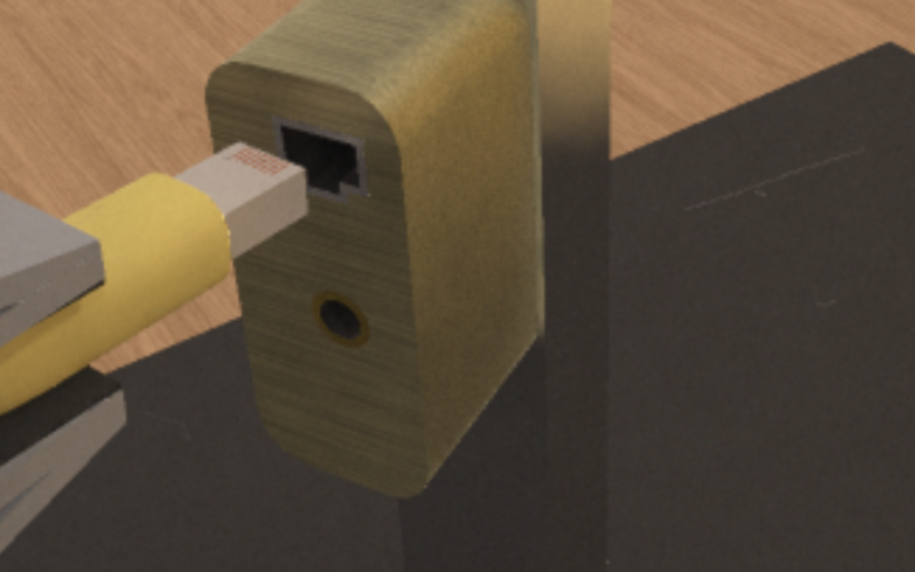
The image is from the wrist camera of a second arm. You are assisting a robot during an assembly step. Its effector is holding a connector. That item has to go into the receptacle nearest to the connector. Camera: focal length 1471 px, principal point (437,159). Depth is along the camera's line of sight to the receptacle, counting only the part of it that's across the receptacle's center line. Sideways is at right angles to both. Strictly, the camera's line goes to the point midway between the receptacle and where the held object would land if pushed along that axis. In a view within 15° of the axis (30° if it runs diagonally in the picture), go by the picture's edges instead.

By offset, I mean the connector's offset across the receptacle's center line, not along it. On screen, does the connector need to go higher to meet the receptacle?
No
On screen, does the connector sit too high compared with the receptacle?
Yes
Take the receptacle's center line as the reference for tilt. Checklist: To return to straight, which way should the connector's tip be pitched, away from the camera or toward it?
The tip should be pitched 2° away from the camera.
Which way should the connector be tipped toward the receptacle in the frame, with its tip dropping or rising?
rising
